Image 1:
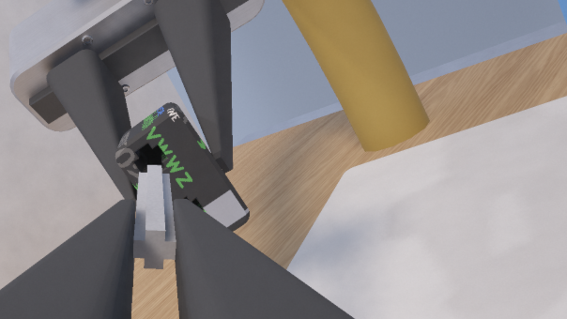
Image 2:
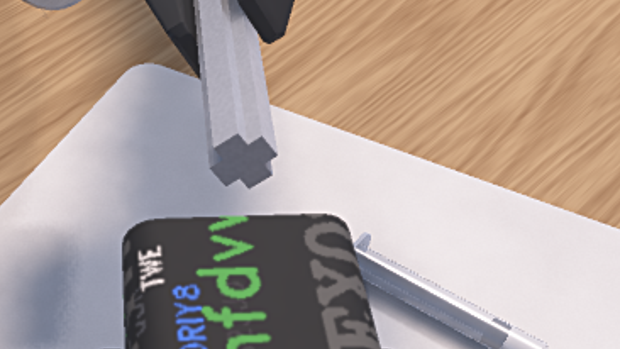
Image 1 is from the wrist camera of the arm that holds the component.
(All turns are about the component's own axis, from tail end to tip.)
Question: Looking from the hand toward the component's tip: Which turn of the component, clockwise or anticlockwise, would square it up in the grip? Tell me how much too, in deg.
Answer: 3 degrees anticlockwise
